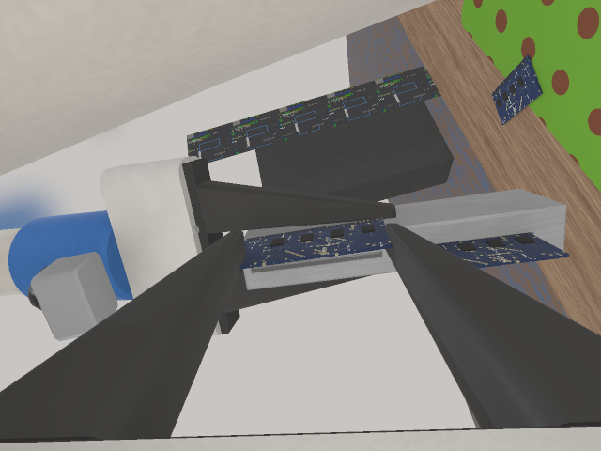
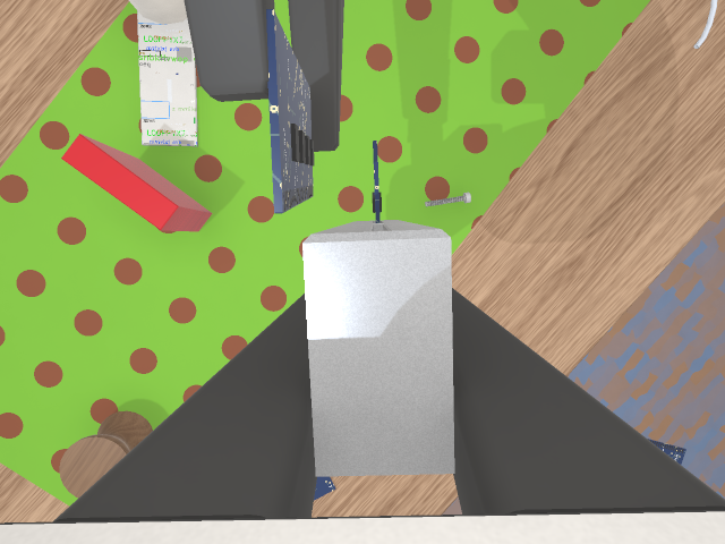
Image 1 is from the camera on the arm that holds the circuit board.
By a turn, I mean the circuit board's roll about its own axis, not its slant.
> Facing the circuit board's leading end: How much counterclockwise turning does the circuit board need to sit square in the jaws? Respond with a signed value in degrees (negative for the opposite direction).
8

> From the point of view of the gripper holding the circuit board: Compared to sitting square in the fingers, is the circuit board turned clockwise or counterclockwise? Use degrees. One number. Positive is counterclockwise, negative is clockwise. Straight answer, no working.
8

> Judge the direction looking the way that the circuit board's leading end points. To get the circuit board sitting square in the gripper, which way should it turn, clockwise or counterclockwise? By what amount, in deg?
clockwise, 8 deg

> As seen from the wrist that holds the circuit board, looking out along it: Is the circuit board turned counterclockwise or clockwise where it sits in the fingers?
counterclockwise
